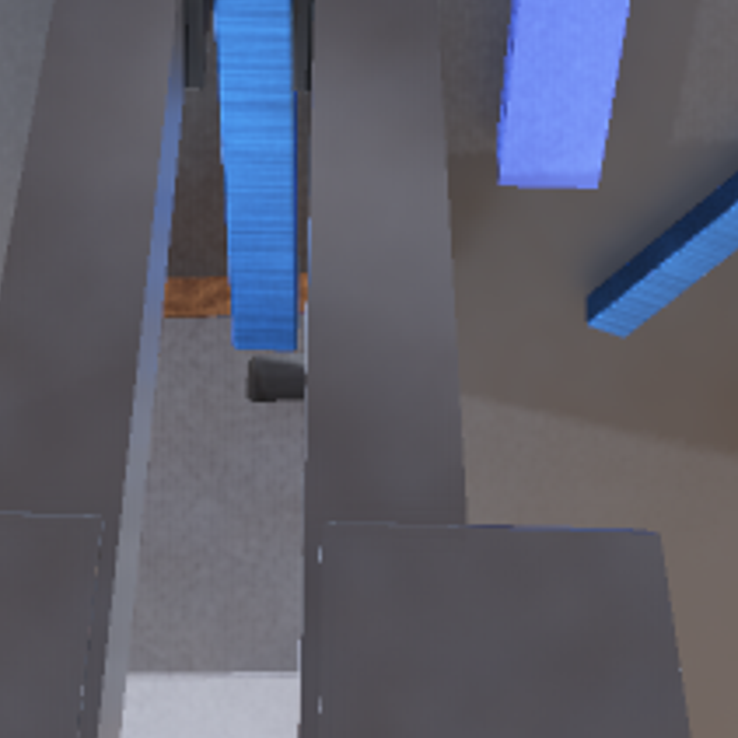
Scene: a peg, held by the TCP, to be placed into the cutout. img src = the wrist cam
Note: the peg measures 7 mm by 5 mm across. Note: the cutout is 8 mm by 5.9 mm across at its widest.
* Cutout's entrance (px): (281, 377)
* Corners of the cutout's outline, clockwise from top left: (248, 355), (317, 353), (315, 400), (245, 402)
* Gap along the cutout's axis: 11.6 mm
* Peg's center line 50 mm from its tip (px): (257, 65)
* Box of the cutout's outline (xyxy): [245, 353, 317, 402]
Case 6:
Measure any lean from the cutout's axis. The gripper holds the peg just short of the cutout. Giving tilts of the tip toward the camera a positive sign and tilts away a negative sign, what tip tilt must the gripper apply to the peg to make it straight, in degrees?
+4°
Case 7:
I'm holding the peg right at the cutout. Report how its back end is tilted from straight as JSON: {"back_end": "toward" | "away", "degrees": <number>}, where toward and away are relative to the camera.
{"back_end": "toward", "degrees": 4}
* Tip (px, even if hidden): (266, 331)
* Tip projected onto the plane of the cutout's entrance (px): (280, 384)
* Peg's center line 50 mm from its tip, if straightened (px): (190, 51)
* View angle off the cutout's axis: 30°
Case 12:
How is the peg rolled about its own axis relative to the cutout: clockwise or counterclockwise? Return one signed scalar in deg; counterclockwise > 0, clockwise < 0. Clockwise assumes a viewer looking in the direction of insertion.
0
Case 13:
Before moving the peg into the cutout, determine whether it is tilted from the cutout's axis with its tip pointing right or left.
Left
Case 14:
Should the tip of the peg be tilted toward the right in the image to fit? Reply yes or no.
yes
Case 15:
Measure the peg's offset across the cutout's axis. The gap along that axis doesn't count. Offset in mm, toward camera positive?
0.9 mm
